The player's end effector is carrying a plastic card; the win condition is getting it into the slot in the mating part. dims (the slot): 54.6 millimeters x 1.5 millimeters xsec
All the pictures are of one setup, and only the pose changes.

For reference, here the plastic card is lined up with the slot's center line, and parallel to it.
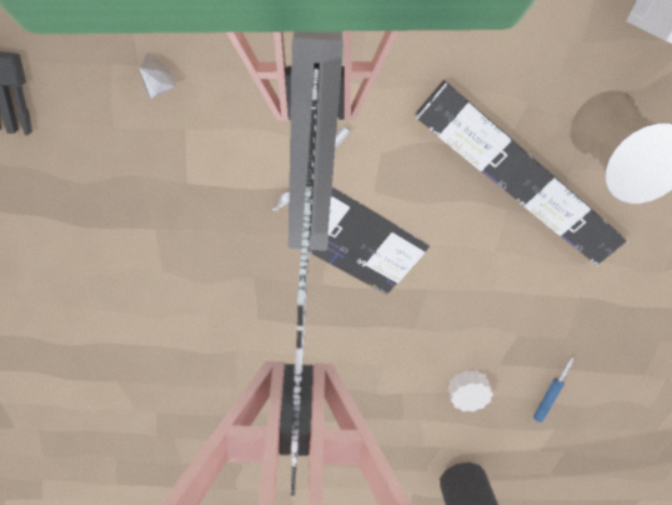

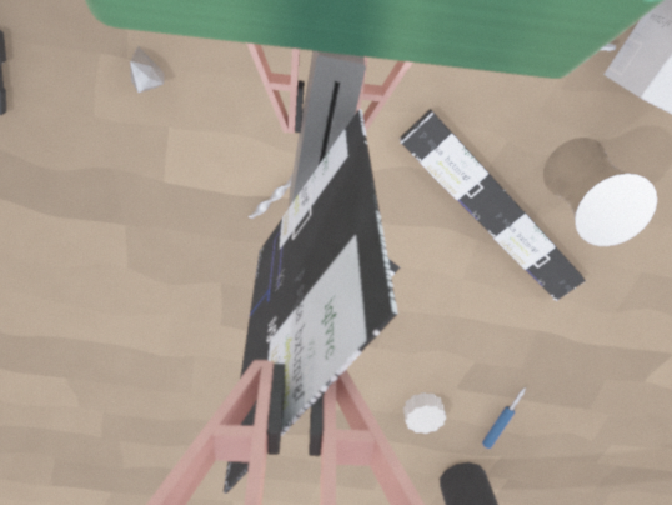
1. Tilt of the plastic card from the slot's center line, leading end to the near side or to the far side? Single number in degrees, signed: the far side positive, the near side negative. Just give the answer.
4
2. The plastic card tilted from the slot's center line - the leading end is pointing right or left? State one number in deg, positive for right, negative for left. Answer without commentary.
-1
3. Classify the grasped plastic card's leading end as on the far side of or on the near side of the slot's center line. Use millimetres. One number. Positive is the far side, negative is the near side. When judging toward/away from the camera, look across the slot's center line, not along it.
2.5
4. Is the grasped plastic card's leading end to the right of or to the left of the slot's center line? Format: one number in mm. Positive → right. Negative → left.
-3.6
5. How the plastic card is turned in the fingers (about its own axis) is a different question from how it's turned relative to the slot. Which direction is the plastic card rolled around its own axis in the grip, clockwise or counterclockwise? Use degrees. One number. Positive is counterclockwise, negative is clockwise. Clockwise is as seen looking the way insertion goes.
-30
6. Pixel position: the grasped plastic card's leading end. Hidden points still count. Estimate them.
[306, 185]
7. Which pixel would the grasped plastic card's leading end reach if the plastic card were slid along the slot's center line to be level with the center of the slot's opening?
[306, 181]

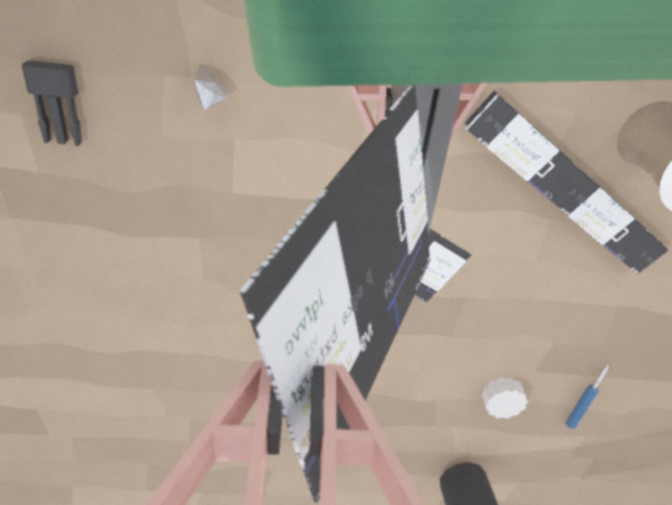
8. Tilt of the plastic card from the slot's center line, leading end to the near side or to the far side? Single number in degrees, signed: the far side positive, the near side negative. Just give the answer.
7
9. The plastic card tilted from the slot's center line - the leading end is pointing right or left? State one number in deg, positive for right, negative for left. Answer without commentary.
21
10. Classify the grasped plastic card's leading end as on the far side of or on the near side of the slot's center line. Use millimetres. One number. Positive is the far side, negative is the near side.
-3.4
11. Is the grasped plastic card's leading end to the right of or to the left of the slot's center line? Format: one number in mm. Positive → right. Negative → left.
1.1
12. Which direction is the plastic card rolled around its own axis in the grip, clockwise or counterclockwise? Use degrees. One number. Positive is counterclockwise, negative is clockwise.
15
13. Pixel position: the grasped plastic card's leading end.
[422, 180]
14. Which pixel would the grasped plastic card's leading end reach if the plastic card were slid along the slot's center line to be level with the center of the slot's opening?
[420, 170]

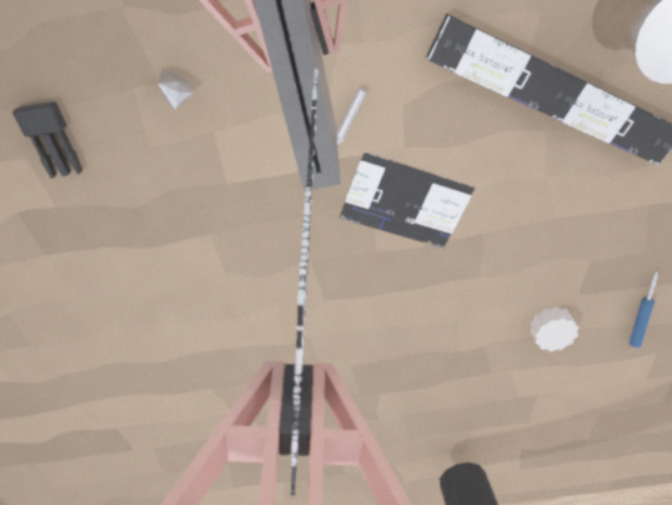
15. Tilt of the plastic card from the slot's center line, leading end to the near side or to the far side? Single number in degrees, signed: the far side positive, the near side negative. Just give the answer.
0
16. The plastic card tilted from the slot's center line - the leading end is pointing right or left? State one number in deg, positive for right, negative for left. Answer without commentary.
2
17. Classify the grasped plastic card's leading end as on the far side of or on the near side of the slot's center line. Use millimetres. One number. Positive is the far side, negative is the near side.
11.7
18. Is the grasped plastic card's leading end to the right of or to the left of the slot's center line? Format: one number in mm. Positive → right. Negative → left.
3.5
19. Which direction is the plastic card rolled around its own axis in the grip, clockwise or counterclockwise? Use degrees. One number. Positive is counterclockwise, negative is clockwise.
0
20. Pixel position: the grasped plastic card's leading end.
[311, 165]
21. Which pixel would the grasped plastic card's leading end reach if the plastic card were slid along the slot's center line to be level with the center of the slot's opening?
[311, 130]
